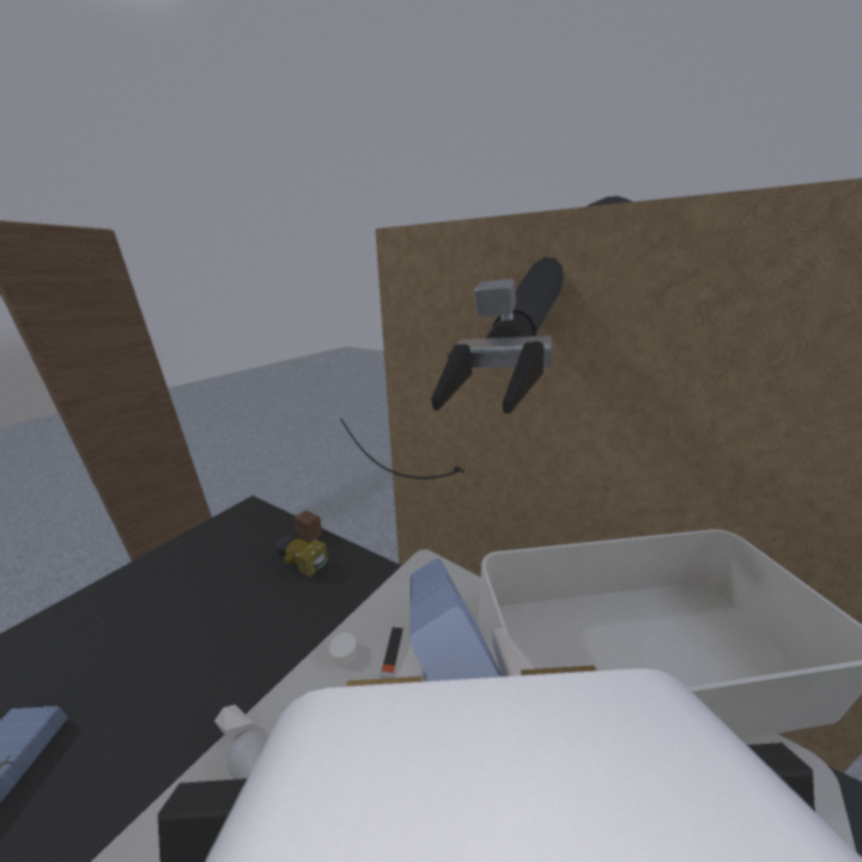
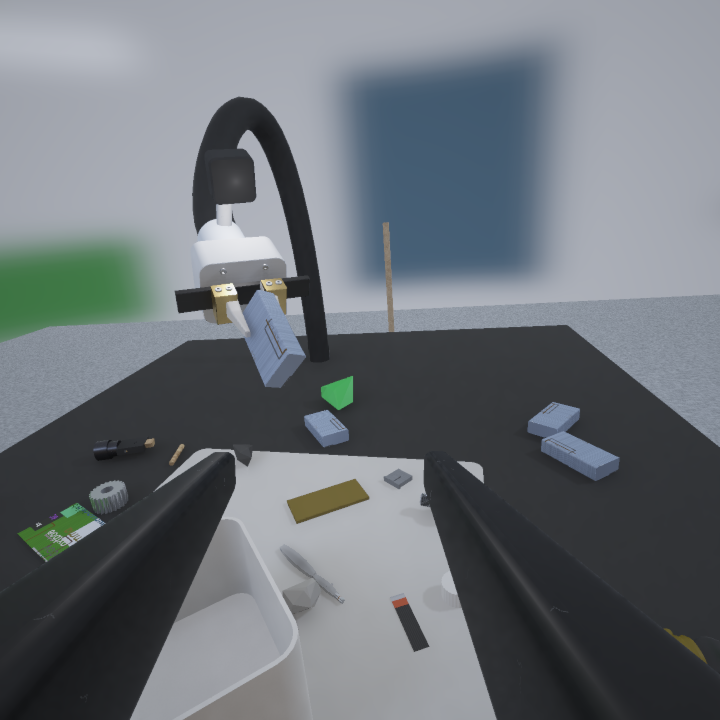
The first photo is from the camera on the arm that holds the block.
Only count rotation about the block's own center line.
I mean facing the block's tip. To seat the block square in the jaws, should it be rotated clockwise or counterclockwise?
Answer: Counterclockwise

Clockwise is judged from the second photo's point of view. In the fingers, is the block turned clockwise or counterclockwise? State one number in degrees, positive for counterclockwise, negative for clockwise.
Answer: -27.3

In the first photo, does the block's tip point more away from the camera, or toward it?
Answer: Away

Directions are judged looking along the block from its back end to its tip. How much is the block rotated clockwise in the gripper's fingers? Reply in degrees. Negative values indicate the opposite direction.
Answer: -27.3

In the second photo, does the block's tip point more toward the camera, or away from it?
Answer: Toward
